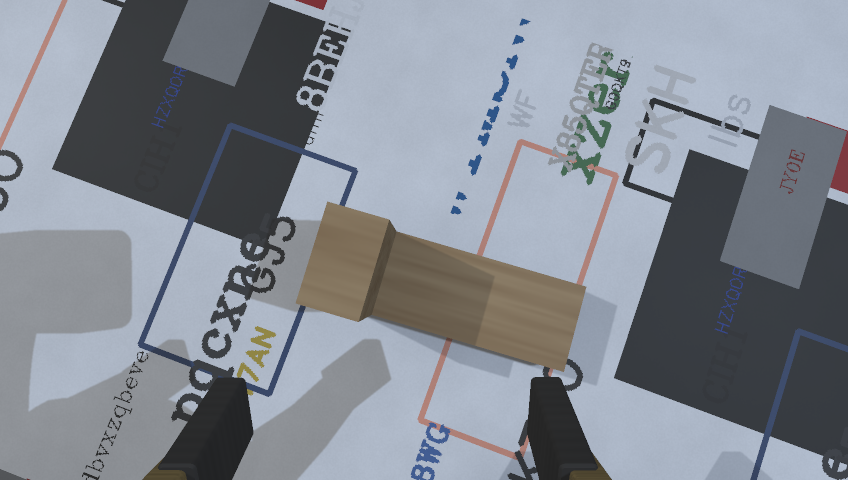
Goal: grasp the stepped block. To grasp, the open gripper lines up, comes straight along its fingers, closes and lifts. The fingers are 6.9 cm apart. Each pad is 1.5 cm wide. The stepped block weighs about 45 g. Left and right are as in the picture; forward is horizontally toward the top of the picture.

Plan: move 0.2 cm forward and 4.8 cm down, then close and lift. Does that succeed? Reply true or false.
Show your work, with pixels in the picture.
Open fingertips: [300, 367] and [500, 366]
Their height above the table: 3.1 cm
Way in: clear.
Between the pads: nothing. They close 1.2 cm to the side of it.
Answer: false
